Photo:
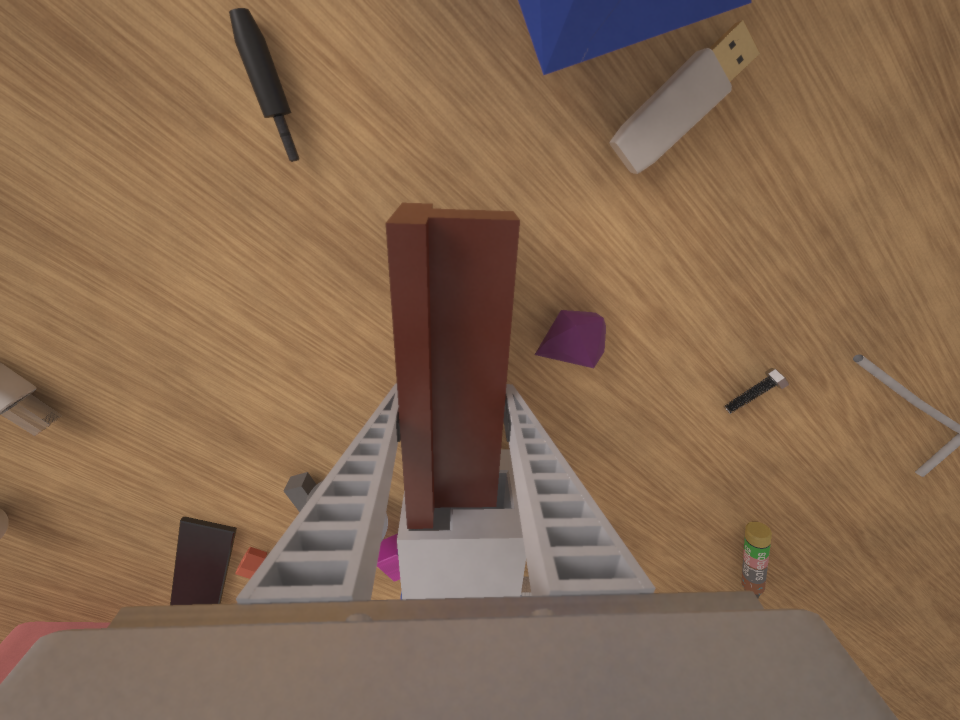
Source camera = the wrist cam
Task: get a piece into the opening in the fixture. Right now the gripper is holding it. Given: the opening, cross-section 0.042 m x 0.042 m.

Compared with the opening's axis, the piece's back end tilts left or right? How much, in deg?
0°
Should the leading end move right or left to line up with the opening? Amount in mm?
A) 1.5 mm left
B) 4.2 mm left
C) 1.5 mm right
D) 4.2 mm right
D
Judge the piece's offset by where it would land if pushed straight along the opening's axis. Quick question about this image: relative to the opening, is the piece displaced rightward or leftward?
It's displaced leftward.
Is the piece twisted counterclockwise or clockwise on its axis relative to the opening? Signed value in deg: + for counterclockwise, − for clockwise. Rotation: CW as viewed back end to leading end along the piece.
0
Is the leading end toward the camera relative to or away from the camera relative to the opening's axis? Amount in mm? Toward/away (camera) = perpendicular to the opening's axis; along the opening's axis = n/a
toward, 2.7 mm
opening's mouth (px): (462, 488)
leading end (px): (453, 493)
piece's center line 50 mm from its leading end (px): (454, 399)
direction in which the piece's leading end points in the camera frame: [-0.04, 0.88, 0.48]
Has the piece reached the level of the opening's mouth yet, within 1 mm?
yes
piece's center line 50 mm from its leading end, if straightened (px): (454, 399)
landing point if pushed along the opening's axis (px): (453, 493)
